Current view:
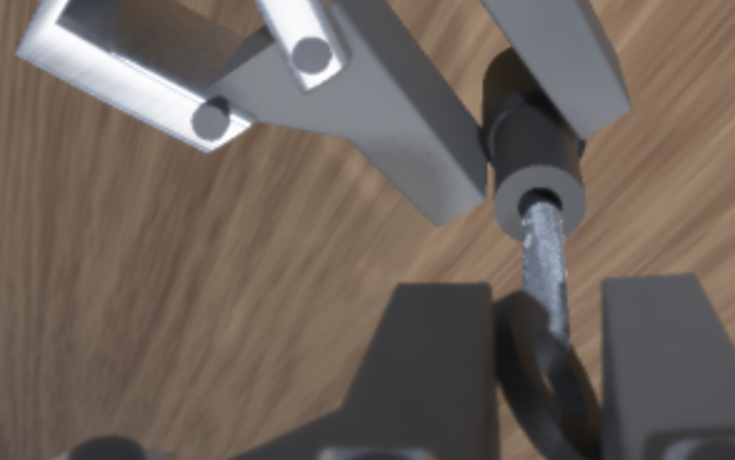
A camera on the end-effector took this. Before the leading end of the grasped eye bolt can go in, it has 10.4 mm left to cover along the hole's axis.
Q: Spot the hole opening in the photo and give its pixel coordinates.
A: (540, 206)
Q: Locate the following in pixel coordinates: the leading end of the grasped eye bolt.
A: (542, 219)
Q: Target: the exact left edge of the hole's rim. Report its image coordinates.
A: (517, 208)
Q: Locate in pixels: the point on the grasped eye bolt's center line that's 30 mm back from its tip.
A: (547, 398)
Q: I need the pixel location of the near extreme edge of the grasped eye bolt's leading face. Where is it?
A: (541, 202)
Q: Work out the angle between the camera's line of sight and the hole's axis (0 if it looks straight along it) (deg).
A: 28°
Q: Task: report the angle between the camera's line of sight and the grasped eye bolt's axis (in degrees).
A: 28°
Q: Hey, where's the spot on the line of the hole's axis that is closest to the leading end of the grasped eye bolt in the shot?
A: (544, 254)
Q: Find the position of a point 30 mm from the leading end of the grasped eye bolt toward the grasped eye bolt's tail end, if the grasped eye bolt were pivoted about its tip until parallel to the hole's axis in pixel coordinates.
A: (559, 404)
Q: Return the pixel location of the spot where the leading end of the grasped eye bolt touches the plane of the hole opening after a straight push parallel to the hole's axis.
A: (538, 173)
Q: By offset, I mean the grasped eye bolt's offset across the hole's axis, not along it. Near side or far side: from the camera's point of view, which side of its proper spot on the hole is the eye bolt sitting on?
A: Near side
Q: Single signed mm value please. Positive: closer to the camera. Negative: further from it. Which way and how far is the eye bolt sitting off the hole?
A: 4.1
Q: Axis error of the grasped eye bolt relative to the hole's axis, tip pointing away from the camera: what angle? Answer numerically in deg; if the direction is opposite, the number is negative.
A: +1
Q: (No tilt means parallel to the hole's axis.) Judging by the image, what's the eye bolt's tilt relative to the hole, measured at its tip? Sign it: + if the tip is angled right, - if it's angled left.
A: 2°
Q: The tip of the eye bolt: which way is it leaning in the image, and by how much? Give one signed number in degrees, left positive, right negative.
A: -2°
